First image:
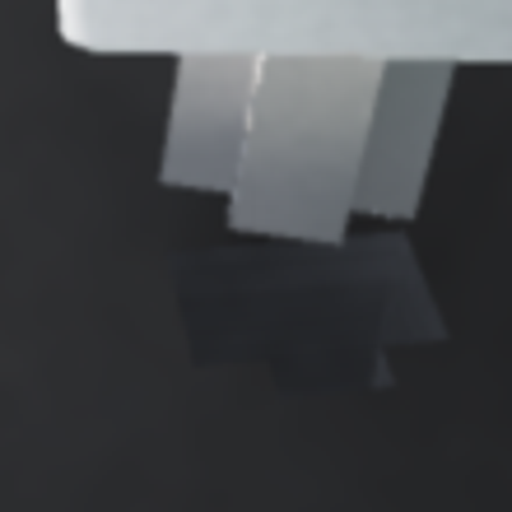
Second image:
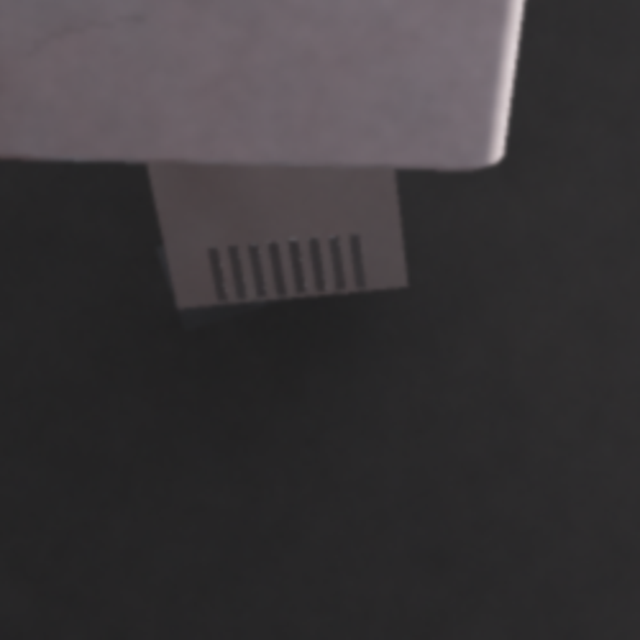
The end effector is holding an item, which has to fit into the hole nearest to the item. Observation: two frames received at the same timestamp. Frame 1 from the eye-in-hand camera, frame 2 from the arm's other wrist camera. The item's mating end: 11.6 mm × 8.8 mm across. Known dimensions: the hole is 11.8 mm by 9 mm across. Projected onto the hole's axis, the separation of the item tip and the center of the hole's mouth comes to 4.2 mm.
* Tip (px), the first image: [290, 154]
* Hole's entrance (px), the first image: [305, 295]
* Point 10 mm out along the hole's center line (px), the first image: [341, 125]
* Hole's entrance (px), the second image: [270, 256]
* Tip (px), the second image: [291, 255]
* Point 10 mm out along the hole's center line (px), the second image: [248, 117]
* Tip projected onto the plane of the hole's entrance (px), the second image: [300, 313]
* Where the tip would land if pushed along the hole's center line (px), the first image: [277, 222]
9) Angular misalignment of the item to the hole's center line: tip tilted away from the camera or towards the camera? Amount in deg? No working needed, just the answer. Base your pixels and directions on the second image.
Towards, 2 degrees
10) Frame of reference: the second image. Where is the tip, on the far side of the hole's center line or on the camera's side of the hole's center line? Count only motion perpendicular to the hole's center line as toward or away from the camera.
Camera's side
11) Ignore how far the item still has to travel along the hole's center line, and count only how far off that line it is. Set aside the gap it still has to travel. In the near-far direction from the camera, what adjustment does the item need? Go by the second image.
Move it farther from the camera.
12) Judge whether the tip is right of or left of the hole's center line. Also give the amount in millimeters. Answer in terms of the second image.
Right, 1.1 mm
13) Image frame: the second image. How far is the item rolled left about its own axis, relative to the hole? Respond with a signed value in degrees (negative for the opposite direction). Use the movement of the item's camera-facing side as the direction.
17
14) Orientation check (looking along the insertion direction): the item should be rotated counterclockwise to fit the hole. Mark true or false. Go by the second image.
True
